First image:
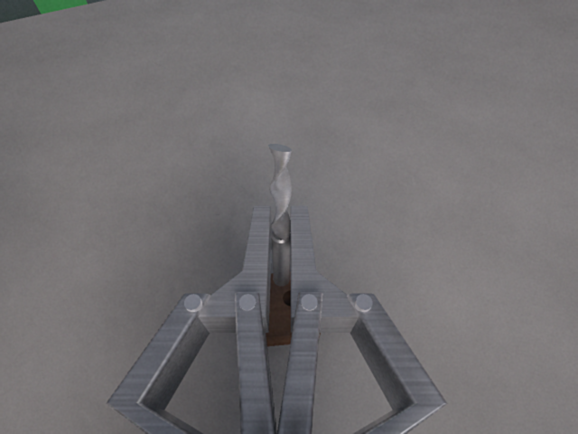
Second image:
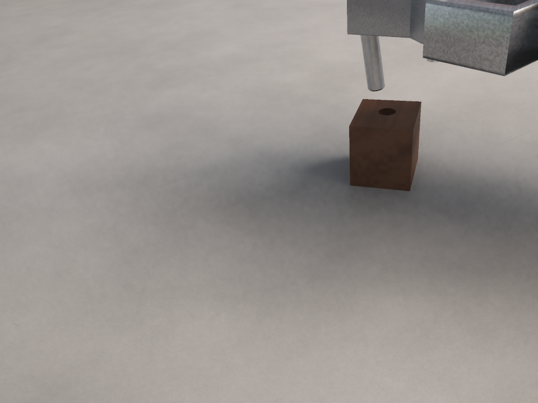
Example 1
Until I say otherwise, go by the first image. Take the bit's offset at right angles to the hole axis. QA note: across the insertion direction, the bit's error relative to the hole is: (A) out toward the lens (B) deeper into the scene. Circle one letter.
B

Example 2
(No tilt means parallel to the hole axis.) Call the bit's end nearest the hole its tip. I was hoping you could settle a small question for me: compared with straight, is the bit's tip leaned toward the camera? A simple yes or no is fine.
Yes

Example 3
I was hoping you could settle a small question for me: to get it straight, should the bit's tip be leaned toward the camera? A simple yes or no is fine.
No

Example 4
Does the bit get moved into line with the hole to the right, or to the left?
right
